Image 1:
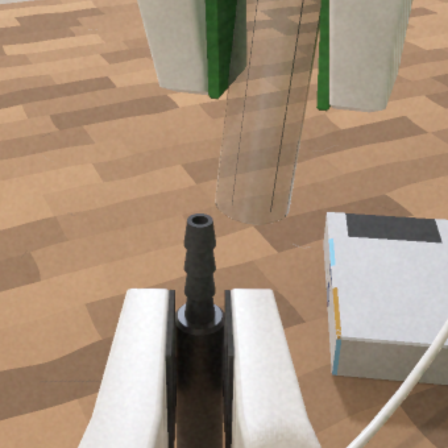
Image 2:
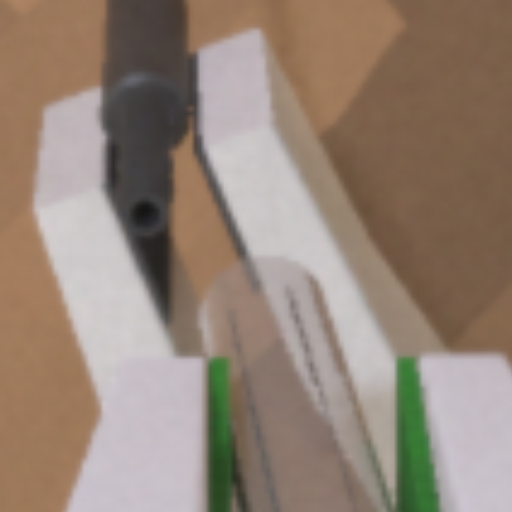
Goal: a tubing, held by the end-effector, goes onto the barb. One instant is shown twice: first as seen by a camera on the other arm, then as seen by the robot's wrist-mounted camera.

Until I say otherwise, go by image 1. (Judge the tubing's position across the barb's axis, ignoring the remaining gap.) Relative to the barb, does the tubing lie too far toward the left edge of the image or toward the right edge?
It lies too far toward the right edge.
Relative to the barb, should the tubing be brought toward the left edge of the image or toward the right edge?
It should be brought toward the left edge.
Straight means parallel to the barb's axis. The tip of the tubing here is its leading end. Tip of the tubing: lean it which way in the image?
Right
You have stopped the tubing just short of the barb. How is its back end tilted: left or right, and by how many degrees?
Right, 5°
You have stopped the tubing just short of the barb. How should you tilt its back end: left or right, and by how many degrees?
Left, 5°
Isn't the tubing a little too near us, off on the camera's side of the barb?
Yes
